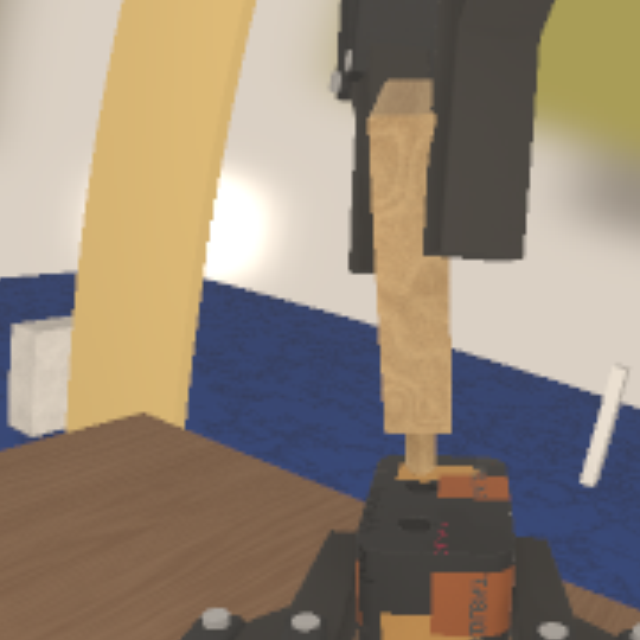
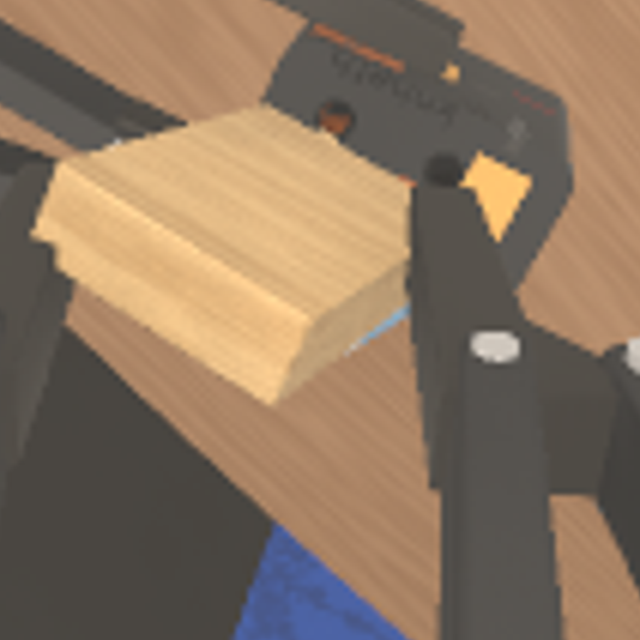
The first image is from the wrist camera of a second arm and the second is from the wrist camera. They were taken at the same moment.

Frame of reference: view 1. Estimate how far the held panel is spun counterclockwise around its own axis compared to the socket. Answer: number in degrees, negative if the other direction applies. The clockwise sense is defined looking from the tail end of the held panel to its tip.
1.9
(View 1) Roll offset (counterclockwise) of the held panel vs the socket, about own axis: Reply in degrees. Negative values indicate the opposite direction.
1.9
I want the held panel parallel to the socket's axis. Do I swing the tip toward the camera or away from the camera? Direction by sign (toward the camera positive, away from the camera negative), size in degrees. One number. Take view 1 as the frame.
16.2
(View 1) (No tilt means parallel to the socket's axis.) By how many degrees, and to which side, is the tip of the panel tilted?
2.4° to the right
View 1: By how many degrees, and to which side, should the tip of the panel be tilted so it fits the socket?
2.4° to the left
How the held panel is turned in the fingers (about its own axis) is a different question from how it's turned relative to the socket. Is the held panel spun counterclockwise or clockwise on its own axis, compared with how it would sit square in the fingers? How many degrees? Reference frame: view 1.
Clockwise, 21.3 degrees
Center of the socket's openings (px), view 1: (418, 503)
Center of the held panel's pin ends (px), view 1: (422, 438)
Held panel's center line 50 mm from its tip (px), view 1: (415, 185)
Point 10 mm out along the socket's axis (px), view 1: (419, 456)
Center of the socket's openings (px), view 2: (389, 147)
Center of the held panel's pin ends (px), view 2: (378, 178)
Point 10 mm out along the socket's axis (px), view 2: (382, 167)
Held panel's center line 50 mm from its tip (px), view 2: (225, 252)
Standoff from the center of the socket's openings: 13.8 mm
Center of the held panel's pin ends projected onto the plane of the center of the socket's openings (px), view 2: (388, 149)
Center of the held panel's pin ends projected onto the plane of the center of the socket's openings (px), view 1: (421, 503)
